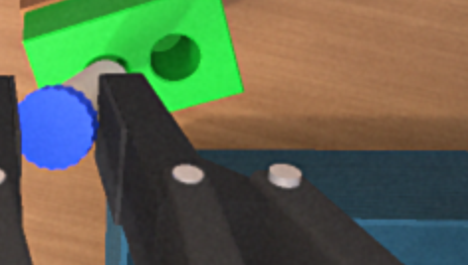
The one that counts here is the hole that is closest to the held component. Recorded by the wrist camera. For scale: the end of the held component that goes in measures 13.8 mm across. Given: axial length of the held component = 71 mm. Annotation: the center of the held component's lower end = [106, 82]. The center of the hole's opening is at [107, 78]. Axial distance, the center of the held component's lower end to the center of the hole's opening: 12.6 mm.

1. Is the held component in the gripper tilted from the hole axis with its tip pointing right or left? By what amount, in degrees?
Right, 11 degrees
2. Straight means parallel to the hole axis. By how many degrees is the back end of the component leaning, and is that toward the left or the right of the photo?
11°, toward the left.
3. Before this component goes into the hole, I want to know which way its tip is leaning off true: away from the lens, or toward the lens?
Away from the lens
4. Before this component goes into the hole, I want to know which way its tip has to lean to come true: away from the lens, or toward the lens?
Toward the lens
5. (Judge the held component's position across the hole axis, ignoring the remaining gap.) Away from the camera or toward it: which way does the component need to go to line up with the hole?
away
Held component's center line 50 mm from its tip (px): [71, 112]
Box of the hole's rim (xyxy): [83, 55, 132, 101]
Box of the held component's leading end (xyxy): [85, 62, 127, 103]
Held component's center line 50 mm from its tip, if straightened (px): [125, 158]
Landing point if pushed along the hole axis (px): [102, 69]
